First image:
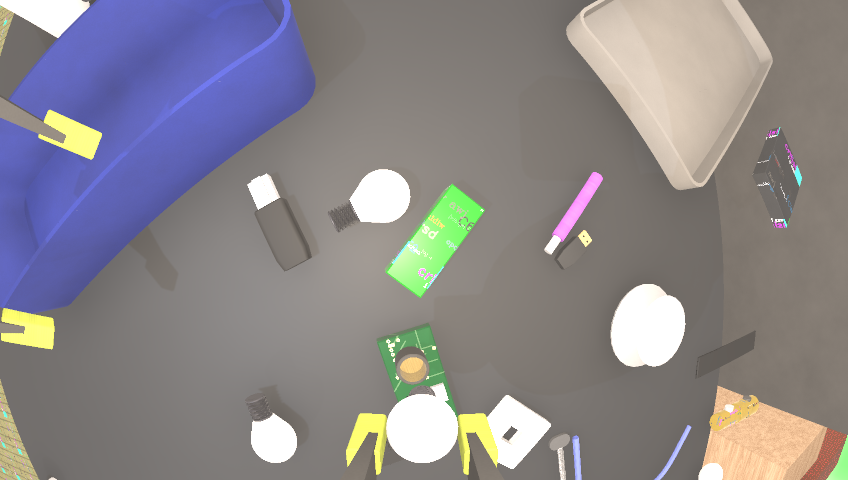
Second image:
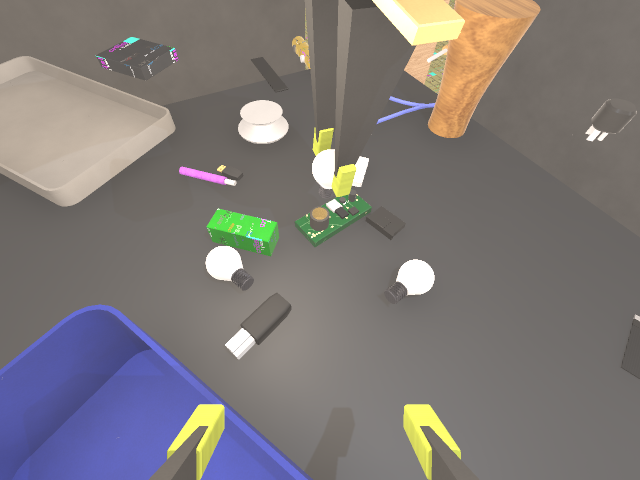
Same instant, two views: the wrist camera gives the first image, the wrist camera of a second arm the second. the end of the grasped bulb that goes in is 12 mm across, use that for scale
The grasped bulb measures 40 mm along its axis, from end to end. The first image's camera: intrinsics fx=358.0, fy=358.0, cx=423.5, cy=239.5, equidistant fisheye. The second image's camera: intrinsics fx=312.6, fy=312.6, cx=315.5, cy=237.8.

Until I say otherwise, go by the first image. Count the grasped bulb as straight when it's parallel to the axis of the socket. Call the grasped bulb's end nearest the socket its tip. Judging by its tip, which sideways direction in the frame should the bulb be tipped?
Left
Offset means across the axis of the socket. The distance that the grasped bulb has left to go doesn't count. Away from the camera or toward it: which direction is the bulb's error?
Away from the camera.
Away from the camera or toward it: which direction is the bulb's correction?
Toward the camera.
